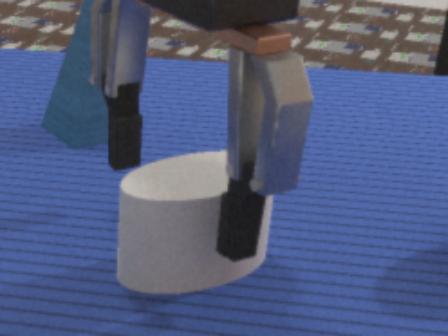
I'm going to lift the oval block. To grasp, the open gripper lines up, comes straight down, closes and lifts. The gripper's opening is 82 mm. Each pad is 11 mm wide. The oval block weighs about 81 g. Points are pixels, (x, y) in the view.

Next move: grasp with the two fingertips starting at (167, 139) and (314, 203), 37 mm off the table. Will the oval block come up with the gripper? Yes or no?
Yes
